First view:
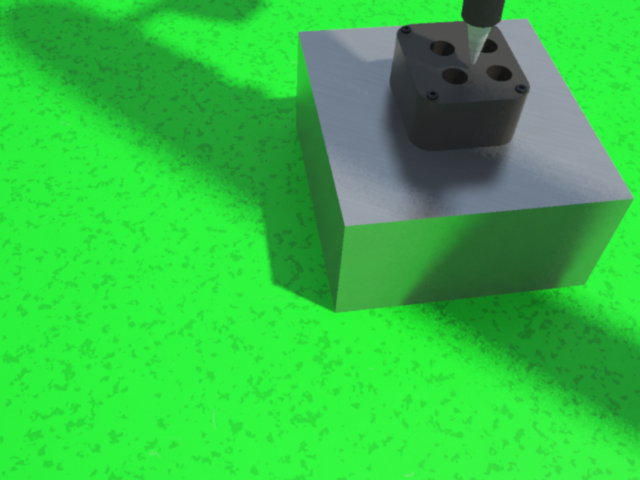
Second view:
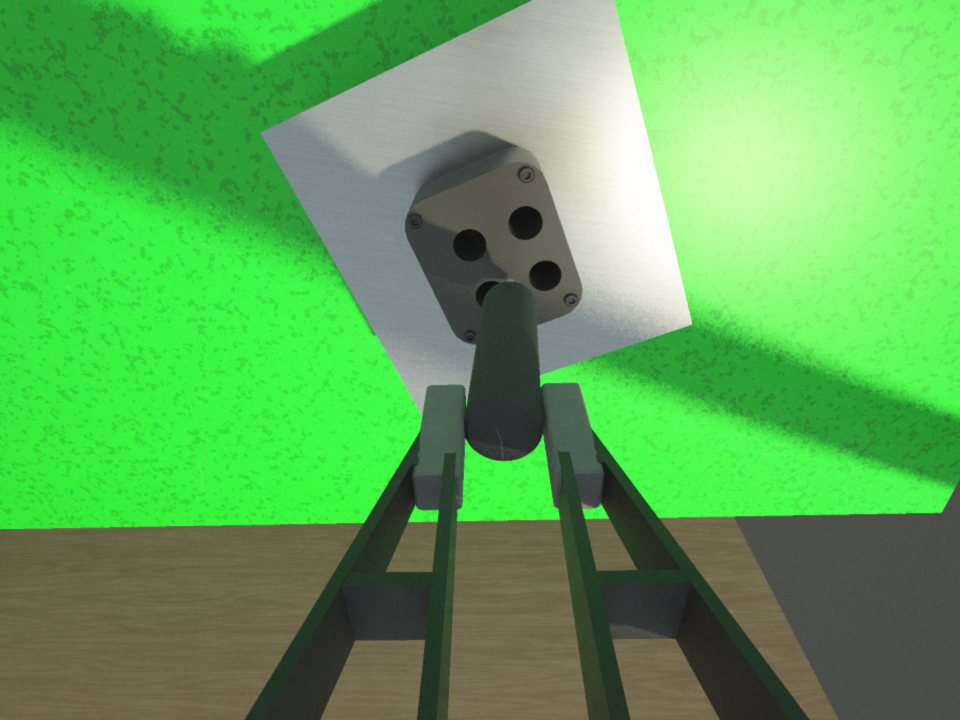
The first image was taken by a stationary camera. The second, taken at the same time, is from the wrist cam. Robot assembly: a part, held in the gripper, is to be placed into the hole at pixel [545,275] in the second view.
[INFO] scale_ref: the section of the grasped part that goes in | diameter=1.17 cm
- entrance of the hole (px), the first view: (499, 73)
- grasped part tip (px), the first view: (472, 62)
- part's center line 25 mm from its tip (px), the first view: (481, 12)
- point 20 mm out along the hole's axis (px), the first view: (510, 35)
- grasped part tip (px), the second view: (510, 281)
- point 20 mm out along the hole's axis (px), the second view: (550, 298)
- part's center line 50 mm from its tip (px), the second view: (507, 343)
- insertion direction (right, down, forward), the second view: [0.01, -0.51, 0.86]
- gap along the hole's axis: 3.8 mm
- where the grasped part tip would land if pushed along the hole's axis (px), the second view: (509, 277)
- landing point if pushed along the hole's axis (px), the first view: (471, 69)
